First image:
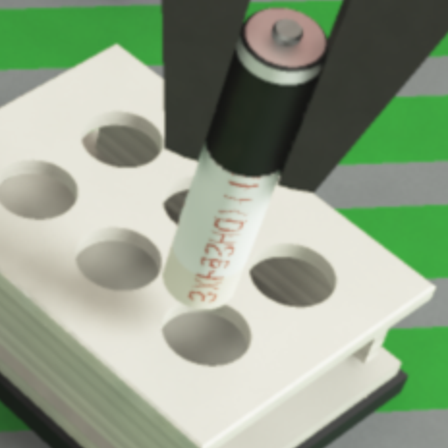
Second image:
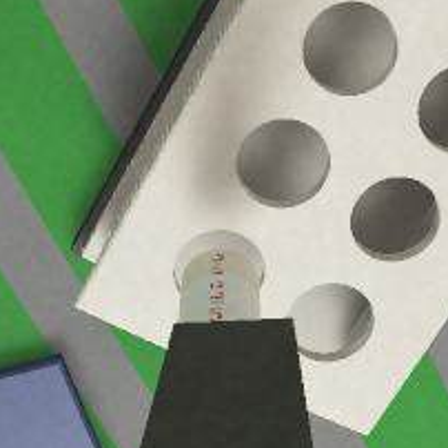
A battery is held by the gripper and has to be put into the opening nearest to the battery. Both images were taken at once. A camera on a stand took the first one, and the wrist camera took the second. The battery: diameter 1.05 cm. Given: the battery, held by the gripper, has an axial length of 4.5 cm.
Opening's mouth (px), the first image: (206, 332)
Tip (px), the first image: (198, 281)
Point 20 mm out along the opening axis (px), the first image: (235, 231)
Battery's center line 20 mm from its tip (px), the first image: (233, 181)
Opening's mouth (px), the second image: (219, 272)
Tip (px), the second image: (220, 281)
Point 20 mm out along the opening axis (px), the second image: (226, 339)
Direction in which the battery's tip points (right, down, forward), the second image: [0.00, -0.32, 0.95]
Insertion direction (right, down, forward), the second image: [-0.06, -0.26, 0.96]
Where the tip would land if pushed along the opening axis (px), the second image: (217, 252)
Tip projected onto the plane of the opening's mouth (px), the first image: (186, 326)

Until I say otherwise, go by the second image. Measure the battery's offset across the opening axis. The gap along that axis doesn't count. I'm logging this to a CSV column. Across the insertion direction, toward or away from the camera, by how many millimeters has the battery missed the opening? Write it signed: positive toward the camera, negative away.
3.1

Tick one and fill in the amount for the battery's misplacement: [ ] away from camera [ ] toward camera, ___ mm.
Toward camera, 3.1 mm

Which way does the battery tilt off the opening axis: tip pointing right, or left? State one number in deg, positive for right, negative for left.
4

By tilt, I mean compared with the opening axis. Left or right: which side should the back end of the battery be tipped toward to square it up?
Right

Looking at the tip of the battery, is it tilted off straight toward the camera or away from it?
Toward

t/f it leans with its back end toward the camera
false

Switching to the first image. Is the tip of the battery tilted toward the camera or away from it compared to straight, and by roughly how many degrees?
Away from the camera, 4°

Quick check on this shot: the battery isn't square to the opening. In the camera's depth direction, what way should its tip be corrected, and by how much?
Toward the camera, 4°
